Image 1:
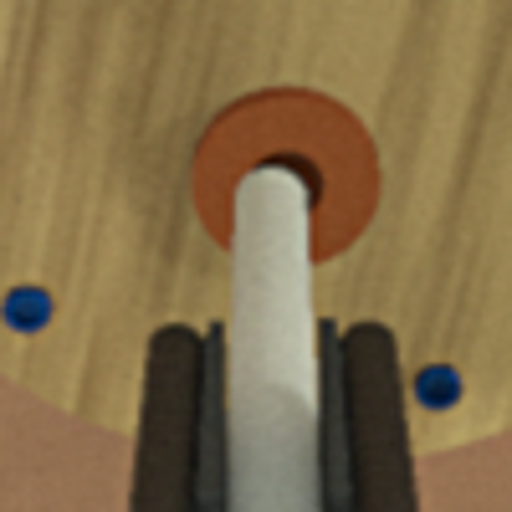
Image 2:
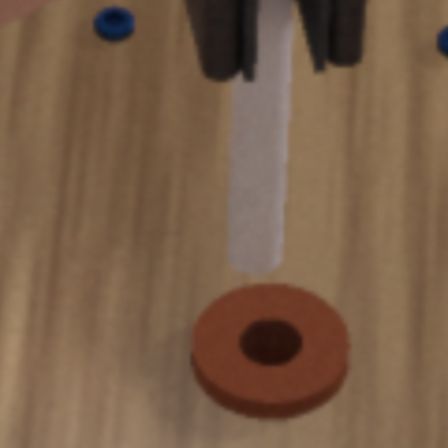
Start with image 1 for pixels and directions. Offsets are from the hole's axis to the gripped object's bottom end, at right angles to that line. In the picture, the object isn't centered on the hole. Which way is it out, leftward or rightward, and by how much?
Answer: Leftward, 1 mm

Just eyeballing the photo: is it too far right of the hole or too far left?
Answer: It's too far left.

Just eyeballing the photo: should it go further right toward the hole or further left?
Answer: It should go further right.

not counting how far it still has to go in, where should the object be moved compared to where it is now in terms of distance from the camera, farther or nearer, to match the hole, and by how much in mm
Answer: farther, 4 mm

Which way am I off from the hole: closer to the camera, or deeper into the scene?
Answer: Closer to the camera.

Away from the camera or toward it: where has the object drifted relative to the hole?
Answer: Toward it
